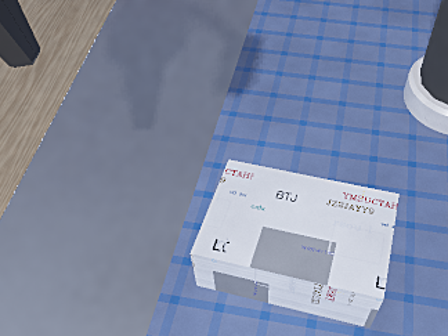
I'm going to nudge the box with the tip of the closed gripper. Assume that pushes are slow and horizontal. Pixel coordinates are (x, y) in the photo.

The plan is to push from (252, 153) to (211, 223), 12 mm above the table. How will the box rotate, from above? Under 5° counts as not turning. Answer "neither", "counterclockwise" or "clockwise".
counterclockwise
